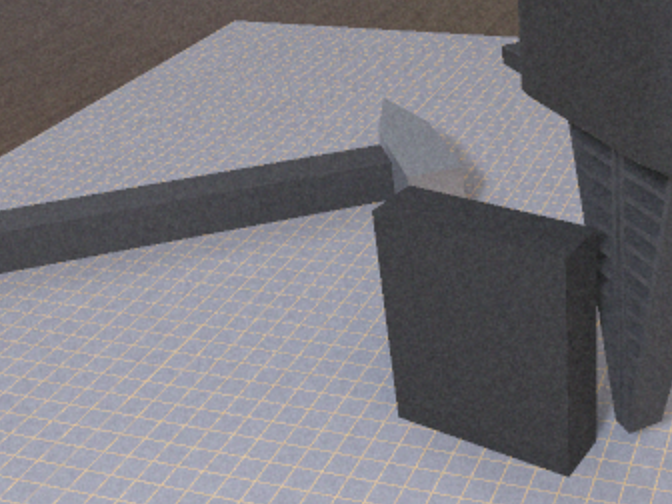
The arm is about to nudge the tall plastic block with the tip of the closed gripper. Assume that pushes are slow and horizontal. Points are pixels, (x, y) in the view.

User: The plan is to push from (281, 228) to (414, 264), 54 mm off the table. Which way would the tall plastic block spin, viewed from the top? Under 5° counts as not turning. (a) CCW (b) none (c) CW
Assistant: b
